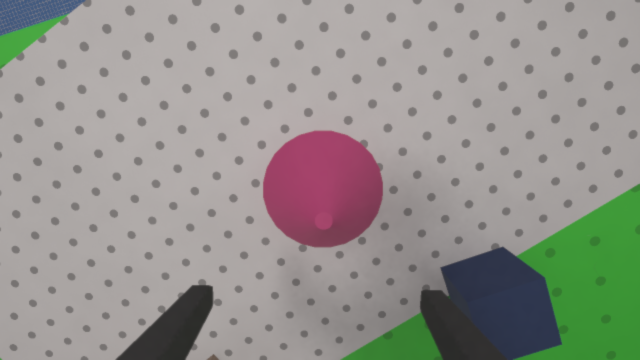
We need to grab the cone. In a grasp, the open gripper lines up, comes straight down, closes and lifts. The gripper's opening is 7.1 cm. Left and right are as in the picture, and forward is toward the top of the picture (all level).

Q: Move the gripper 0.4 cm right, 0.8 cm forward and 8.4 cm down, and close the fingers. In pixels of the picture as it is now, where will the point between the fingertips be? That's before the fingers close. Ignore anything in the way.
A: [324, 208]

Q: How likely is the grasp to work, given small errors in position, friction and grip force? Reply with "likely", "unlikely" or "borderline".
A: borderline

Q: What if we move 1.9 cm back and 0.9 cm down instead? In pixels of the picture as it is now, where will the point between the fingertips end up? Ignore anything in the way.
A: [317, 330]

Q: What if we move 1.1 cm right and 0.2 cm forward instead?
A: [348, 291]

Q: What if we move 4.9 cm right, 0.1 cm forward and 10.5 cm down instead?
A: [395, 209]

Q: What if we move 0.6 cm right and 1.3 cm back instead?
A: [335, 330]

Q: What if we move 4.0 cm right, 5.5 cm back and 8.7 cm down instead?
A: [383, 303]

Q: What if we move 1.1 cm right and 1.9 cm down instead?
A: [344, 271]

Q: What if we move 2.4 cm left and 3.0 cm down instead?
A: [261, 260]

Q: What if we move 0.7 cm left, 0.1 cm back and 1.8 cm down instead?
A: [298, 275]
